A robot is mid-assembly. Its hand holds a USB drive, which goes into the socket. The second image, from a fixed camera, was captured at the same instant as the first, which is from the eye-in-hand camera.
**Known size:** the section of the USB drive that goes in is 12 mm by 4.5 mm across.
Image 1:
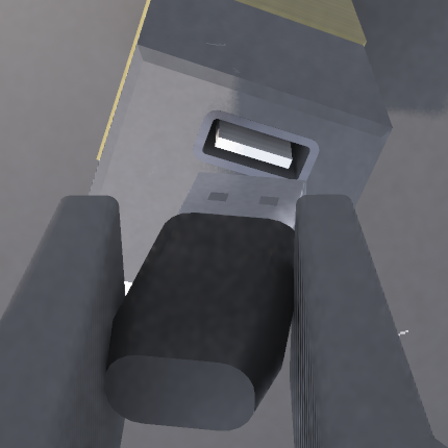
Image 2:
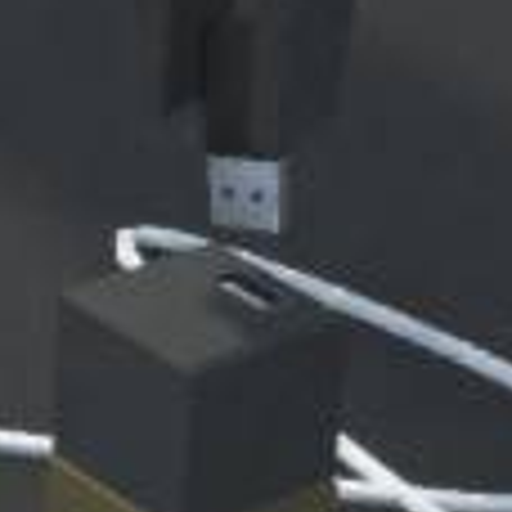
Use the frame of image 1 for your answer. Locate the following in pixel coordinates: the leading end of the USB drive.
(252, 193)
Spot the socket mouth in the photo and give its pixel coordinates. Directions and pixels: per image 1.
(256, 150)
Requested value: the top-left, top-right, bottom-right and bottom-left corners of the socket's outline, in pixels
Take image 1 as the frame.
(214, 117), (311, 147), (297, 181), (201, 152)
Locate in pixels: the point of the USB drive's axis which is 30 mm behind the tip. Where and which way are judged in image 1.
(189, 367)
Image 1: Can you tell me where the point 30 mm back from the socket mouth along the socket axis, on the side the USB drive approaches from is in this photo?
(261, 304)
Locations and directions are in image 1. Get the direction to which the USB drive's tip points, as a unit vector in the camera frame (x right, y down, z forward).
[0.08, -0.39, 0.92]
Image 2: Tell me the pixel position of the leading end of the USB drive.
(251, 225)
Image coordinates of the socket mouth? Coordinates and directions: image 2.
(249, 289)
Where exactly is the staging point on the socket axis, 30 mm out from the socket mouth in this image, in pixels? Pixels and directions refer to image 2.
(262, 116)
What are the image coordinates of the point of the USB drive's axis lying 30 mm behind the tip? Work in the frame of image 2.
(241, 40)
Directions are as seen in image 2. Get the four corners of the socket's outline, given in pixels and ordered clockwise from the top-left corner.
(211, 278), (235, 270), (287, 300), (263, 308)
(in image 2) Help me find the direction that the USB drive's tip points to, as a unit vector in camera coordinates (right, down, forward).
[0.08, 0.93, 0.36]
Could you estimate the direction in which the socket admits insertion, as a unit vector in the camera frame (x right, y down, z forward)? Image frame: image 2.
[-0.03, 0.87, 0.49]
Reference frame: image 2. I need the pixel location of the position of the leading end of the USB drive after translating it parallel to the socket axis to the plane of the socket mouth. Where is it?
(246, 287)
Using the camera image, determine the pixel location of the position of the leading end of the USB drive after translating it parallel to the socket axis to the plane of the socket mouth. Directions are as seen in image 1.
(251, 147)
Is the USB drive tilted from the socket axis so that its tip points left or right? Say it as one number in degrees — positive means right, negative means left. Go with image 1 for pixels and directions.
+10
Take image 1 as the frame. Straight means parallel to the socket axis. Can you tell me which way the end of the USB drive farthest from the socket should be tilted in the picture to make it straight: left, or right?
Right
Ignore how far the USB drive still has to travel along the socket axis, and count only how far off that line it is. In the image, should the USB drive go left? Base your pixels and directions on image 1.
No
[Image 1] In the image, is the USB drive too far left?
Yes
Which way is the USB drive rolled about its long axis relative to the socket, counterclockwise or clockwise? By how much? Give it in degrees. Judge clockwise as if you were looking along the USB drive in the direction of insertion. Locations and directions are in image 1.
Counterclockwise, 19°
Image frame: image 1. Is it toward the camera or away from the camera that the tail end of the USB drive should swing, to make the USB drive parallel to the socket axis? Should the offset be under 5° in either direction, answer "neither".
neither
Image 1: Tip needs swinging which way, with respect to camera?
Toward the camera.
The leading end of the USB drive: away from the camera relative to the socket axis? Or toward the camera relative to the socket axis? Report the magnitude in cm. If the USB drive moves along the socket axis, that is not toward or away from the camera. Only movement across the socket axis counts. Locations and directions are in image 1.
Toward, 0.04 cm
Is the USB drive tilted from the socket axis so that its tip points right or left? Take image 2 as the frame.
Right
